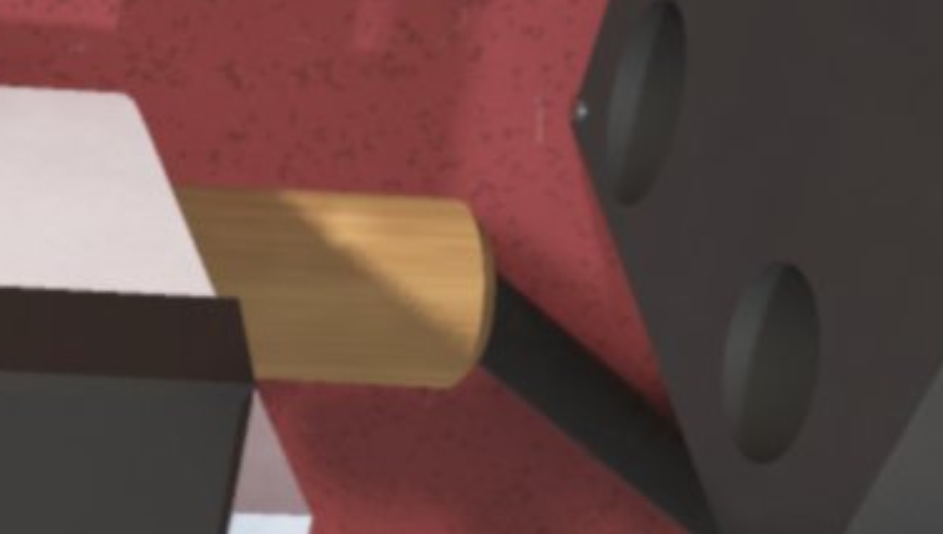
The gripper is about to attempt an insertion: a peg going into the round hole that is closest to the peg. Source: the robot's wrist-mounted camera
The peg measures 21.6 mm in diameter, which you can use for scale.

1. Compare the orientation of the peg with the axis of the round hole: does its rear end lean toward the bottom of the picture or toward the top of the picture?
down

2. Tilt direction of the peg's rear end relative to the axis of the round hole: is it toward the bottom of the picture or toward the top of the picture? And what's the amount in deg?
down, 4 degrees

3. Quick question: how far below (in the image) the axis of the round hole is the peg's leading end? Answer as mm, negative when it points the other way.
-3.3

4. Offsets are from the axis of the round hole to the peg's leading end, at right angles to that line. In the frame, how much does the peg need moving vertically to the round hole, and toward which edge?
3.3 mm, toward the bottom edge

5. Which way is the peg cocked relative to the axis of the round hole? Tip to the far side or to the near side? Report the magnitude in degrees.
far side, 8 degrees

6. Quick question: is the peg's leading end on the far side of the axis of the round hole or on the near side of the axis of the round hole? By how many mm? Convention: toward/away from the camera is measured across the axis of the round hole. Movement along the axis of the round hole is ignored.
near side, 2.7 mm

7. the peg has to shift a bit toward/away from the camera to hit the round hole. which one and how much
away, 2.7 mm

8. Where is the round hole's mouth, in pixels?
(767, 362)

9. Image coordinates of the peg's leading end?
(465, 293)

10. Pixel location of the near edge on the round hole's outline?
(818, 370)

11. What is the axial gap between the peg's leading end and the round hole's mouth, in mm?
34.8 mm

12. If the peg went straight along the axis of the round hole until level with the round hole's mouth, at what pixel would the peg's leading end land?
(782, 334)

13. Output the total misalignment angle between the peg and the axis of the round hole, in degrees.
9 degrees
